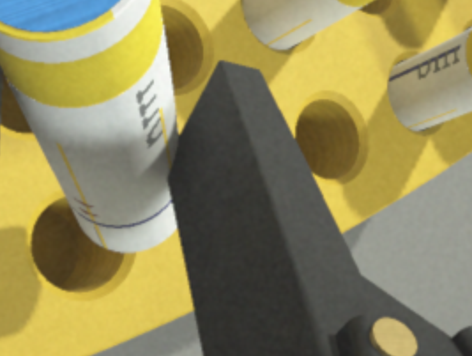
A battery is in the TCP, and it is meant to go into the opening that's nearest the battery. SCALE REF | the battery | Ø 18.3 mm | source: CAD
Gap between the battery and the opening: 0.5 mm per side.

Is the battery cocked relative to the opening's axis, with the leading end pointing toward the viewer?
No
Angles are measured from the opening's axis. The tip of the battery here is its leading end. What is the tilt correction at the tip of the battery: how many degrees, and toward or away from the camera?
27° toward the camera
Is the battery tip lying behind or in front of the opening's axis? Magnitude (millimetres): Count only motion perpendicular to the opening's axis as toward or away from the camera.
Behind, 1.1 mm
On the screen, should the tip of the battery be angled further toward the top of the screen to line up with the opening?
Yes
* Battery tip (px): (130, 200)
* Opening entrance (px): (82, 243)
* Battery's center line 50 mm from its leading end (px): (81, 41)
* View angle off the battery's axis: 21 degrees
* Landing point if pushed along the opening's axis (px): (81, 213)
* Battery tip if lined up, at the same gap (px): (132, 235)
